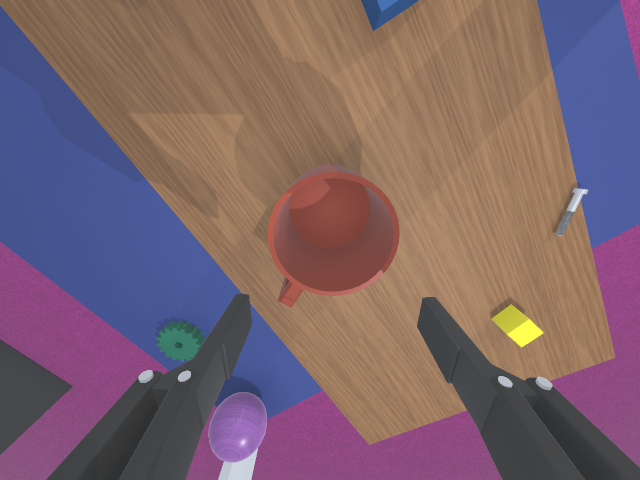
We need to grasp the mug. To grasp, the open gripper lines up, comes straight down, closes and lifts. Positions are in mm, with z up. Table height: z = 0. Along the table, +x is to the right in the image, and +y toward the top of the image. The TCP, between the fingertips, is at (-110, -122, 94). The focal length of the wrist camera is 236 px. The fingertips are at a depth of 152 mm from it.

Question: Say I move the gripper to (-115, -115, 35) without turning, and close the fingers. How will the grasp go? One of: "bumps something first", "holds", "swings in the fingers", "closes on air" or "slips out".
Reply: holds
